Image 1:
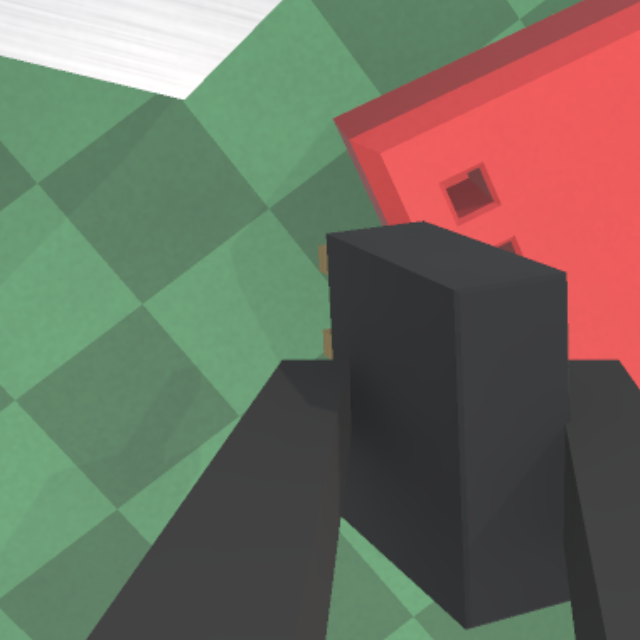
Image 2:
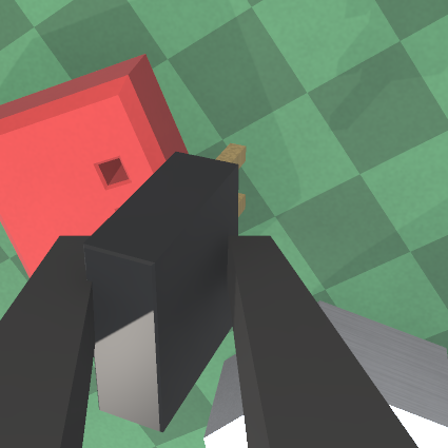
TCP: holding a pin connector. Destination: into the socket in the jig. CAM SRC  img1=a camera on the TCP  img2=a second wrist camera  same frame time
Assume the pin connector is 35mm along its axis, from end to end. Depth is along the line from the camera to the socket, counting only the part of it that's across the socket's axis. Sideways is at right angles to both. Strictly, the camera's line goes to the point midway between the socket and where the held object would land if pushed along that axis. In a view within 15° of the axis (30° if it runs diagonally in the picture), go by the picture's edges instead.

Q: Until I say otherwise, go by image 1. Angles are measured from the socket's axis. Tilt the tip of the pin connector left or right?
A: Right
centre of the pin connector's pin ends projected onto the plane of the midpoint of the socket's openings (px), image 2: (238, 196)

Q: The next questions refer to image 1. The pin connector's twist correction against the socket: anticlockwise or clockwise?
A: The twist correction is anticlockwise.

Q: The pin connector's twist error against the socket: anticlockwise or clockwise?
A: The twist error is clockwise.

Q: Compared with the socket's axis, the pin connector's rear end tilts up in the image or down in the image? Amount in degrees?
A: up, 5°

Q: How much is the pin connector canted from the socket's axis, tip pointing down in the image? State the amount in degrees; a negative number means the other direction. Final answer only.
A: 5
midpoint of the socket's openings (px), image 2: (133, 218)

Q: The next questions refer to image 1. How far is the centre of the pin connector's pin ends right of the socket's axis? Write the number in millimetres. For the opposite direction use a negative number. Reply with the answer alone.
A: -16.3

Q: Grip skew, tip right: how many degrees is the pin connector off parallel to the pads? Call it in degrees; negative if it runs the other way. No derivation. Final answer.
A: -27
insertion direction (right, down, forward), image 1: [-0.22, -0.25, 0.94]
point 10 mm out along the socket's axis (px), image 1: (531, 299)
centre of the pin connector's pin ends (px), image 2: (237, 199)
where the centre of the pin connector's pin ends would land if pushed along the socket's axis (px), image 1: (333, 336)
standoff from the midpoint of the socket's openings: 1.2 mm
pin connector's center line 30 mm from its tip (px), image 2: (142, 319)

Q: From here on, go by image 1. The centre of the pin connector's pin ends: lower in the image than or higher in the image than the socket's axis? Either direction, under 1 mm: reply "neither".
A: lower

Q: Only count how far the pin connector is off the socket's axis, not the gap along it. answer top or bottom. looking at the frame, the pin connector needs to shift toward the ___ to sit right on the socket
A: top
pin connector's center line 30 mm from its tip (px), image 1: (487, 434)
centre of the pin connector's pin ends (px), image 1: (335, 340)
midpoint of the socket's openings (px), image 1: (501, 267)
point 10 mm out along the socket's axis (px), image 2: (115, 250)
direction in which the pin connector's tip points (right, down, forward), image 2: [0.45, -0.43, 0.78]
